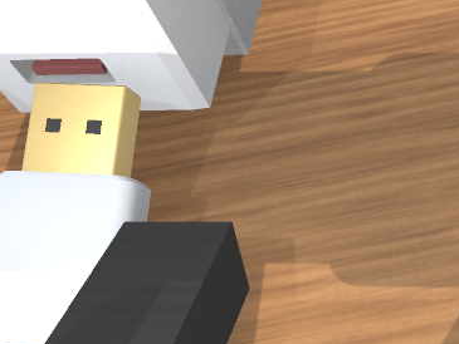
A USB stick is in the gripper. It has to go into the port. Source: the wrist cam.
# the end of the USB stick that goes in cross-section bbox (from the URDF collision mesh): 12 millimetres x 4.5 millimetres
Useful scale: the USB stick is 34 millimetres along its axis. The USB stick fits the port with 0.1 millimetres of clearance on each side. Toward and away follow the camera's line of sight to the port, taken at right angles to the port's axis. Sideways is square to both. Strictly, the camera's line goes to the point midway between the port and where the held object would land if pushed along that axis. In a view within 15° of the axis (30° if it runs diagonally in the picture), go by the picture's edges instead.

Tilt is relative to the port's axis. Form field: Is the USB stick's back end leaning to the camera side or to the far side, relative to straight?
The back end leans 17° to the far side.

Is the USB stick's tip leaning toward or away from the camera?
It's leaning toward the camera.

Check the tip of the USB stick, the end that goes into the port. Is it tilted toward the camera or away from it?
Toward the camera

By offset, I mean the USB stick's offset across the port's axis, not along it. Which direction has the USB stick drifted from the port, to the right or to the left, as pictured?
It has drifted to the right.

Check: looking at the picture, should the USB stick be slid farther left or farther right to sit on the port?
Farther left

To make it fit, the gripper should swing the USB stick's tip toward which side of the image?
Right
